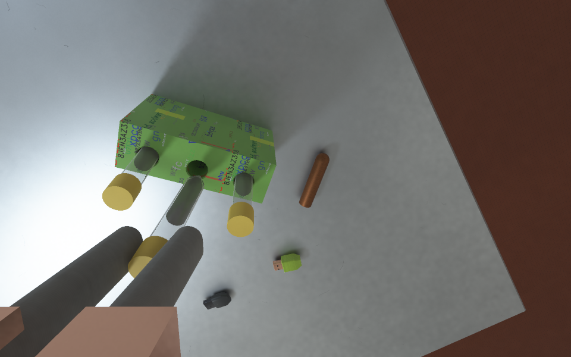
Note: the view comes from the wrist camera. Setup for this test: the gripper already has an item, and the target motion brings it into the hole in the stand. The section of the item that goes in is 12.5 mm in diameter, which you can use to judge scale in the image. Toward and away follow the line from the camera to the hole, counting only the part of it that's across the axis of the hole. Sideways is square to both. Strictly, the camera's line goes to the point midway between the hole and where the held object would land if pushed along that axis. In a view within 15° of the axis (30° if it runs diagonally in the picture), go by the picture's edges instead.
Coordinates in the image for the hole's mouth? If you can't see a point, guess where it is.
(197,169)

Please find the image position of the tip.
(198,177)

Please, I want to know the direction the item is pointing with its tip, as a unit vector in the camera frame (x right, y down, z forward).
[0.00, -0.44, 0.90]

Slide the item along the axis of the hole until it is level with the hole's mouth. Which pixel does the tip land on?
(199,177)

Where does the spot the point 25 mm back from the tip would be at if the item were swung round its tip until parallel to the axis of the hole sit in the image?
(192,196)

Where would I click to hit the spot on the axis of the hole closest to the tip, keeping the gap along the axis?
(197,170)

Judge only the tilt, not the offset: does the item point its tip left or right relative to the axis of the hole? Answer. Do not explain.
Right

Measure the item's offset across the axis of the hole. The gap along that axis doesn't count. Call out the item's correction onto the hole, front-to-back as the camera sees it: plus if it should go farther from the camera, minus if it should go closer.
-5.1 mm

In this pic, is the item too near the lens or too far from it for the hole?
Too far

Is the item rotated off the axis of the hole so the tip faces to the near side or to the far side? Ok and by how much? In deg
Far side, 1°

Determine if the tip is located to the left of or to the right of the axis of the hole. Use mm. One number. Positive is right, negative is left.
2.6

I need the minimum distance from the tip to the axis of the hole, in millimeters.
5.7 mm
